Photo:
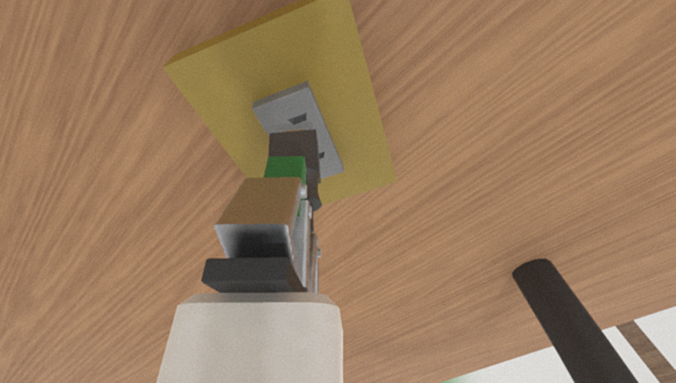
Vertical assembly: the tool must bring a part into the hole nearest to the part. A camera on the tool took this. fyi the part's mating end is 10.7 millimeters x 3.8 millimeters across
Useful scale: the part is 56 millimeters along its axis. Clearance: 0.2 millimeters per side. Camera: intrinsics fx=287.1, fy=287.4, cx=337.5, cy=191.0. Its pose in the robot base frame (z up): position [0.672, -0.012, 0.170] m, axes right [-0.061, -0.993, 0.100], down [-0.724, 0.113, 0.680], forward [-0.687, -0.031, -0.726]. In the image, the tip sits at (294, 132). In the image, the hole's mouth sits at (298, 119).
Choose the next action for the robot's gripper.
Tilt the part's tail end 15 degrees towards the camera, pivoting on its tip. Twist it 16 degrees counterclockwise, as seen from its tail end. Move the part 2 mm right and 1 mm towards the camera. Then slide it straight in.
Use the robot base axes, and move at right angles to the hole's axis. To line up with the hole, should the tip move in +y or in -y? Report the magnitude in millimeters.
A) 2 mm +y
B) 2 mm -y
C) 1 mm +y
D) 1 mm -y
B
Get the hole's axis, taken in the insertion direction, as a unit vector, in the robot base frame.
[0.00, 0.00, -1.00]
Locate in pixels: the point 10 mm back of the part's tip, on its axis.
(295, 147)
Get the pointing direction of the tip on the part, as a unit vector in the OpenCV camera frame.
[-0.09, -0.85, 0.52]
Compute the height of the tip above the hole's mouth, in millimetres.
12
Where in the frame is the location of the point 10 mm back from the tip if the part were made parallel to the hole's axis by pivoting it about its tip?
(294, 143)
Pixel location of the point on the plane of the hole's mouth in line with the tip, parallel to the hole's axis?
(295, 120)
